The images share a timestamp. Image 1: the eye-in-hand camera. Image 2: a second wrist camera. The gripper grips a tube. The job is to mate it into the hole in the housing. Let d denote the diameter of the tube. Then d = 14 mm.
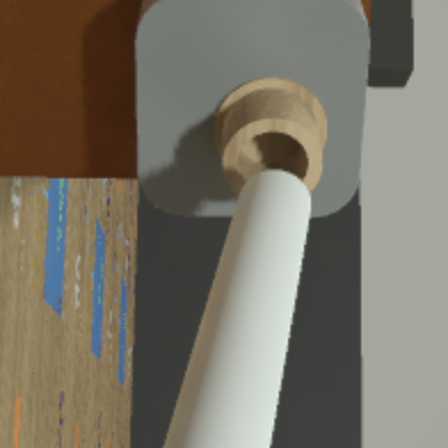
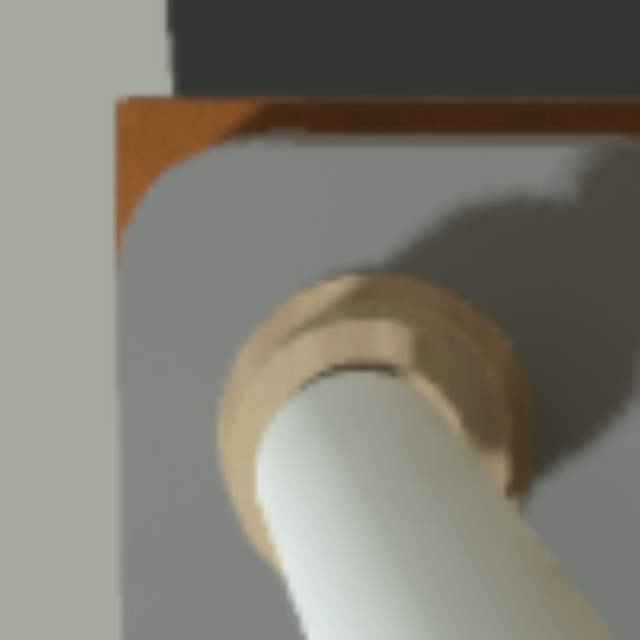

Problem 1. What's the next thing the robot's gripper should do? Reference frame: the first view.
Swing the tube's rear end 7.3 deg to the right and 2.9 deg away from the viewer, pivoting on its tip. Move the tube 1.0 mm toward the viewer. Then guide it straight in.
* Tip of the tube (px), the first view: [274, 203]
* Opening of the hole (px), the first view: [272, 164]
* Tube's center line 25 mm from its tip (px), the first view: [260, 262]
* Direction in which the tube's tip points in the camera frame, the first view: [0.19, -0.42, 0.89]
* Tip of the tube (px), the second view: [358, 475]
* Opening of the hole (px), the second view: [367, 463]
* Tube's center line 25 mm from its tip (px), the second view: [395, 542]
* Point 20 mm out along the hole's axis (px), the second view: [355, 500]
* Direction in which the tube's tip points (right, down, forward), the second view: [-0.09, -0.33, 0.94]
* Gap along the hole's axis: 15.4 mm
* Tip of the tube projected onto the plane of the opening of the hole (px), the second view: [367, 448]
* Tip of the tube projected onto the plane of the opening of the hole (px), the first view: [272, 168]
